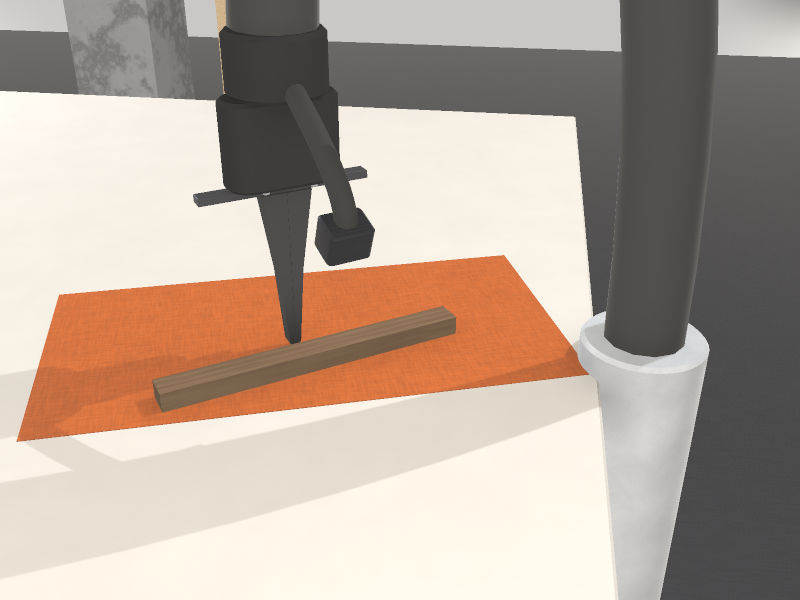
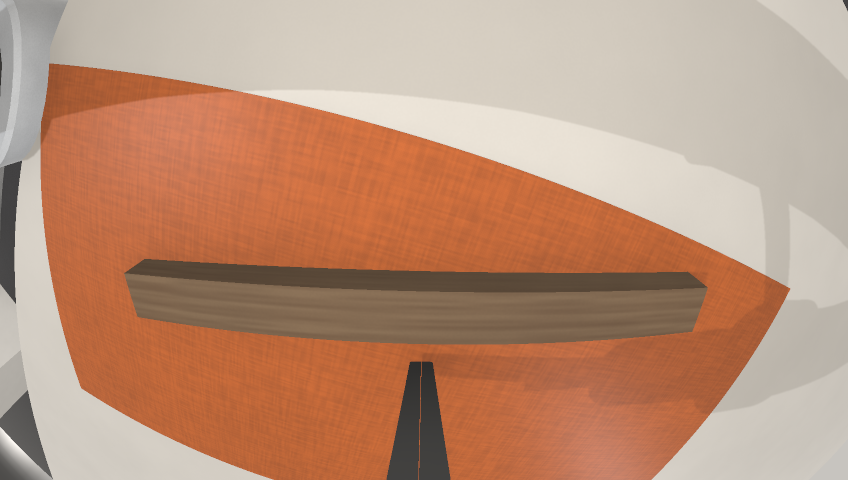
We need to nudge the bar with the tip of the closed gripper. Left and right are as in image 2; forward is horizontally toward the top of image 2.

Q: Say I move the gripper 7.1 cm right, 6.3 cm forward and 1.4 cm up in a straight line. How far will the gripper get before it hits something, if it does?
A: About 2.2 cm
